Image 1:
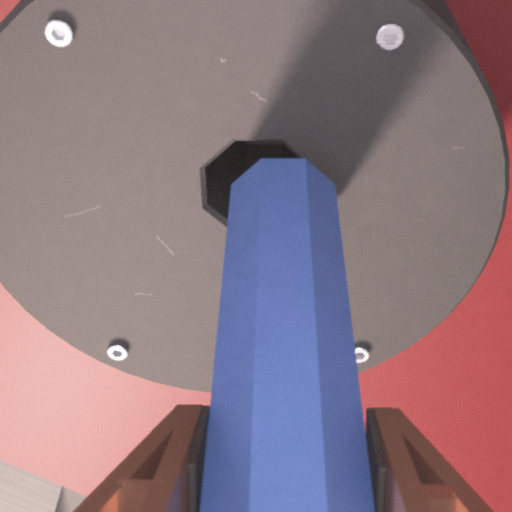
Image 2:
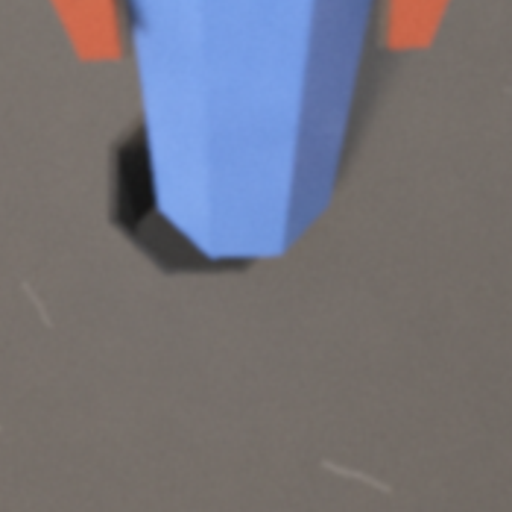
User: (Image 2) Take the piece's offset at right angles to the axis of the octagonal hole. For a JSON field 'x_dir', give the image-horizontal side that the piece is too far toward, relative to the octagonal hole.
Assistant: right

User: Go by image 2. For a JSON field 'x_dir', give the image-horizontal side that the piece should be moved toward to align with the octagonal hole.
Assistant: left

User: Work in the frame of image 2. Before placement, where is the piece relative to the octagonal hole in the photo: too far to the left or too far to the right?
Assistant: It's too far to the right.

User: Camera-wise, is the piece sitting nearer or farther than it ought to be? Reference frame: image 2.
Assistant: nearer
